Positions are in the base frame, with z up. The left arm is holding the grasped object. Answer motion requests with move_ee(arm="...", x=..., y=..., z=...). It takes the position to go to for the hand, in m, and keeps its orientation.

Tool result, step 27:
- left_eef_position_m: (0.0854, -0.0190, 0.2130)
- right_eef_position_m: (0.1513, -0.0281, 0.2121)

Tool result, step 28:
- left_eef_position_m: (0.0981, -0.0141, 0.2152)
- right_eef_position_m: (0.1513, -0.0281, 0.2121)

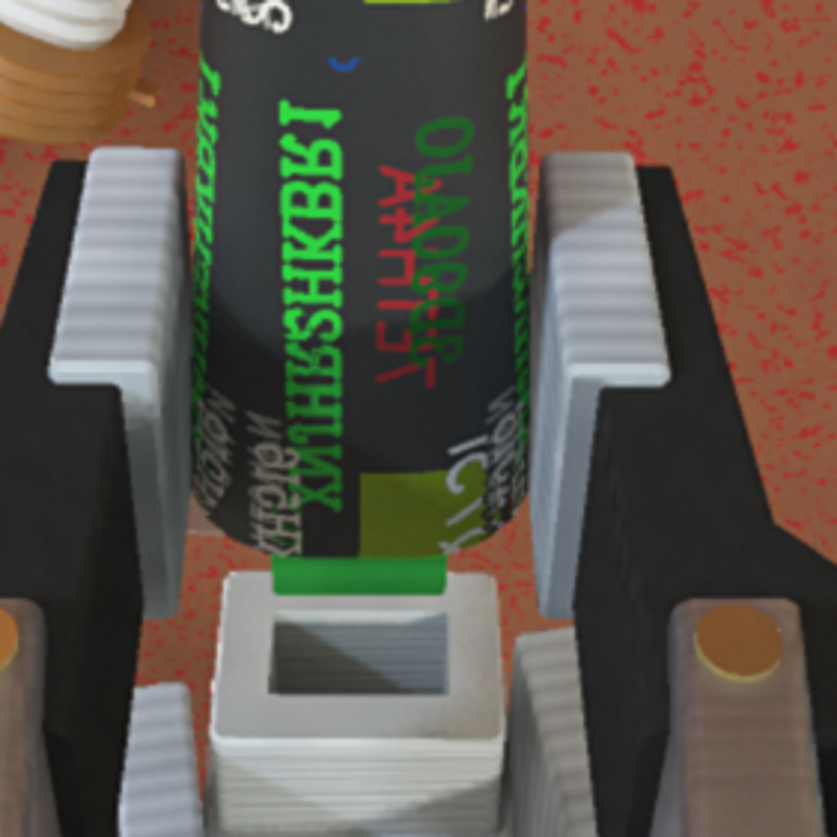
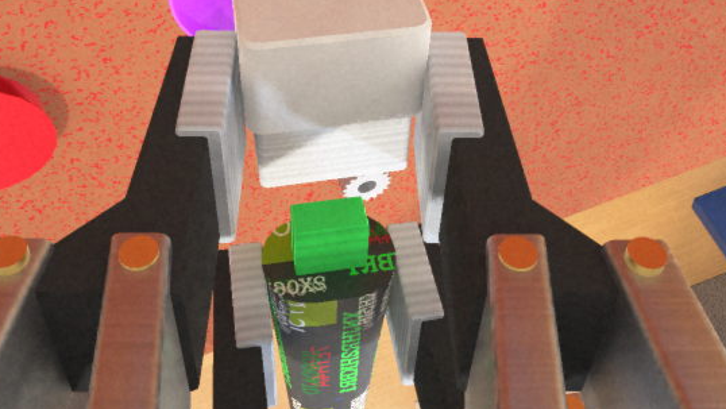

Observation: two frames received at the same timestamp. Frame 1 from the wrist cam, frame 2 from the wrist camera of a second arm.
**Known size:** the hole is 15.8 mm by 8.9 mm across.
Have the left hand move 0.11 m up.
move_ee(arm="left", x=0.0981, y=-0.0141, z=0.3252)
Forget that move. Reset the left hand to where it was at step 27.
move_ee(arm="left", x=0.0854, y=-0.0190, z=0.2130)
